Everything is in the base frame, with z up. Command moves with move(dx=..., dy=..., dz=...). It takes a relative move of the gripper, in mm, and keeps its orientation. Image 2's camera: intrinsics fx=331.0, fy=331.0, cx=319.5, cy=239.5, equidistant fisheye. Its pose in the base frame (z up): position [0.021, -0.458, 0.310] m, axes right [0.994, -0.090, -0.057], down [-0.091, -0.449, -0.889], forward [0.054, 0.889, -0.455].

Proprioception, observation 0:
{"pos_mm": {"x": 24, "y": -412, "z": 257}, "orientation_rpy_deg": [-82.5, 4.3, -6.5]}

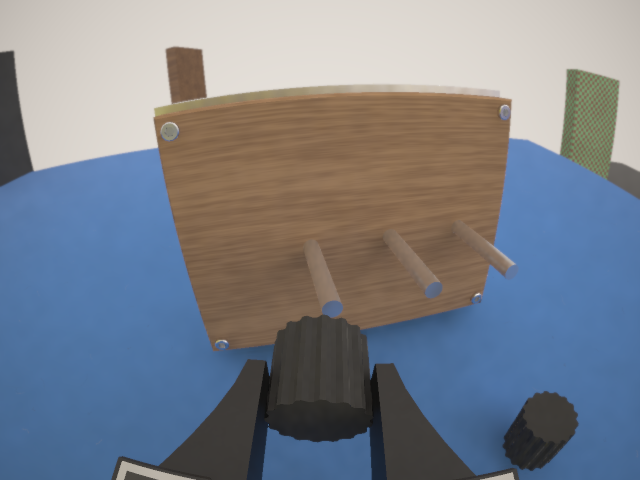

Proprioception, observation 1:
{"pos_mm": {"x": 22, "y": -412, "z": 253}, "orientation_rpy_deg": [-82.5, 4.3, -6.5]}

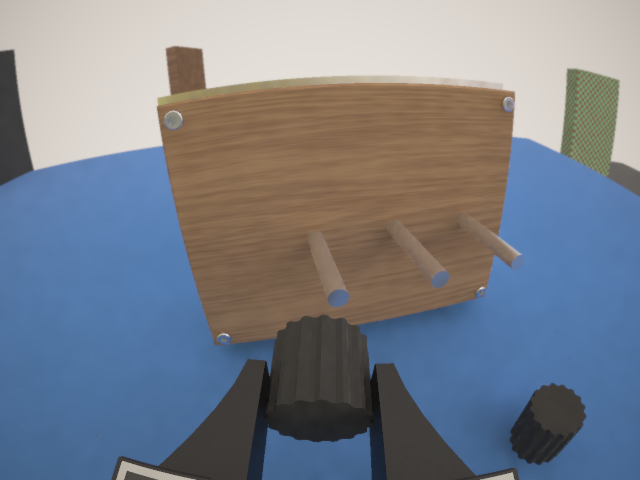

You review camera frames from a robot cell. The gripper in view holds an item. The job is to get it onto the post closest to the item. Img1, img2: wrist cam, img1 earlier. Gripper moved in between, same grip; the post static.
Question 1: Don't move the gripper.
move(dx=0, dy=0, dz=0)
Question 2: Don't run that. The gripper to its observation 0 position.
move(dx=2, dy=0, dz=4)
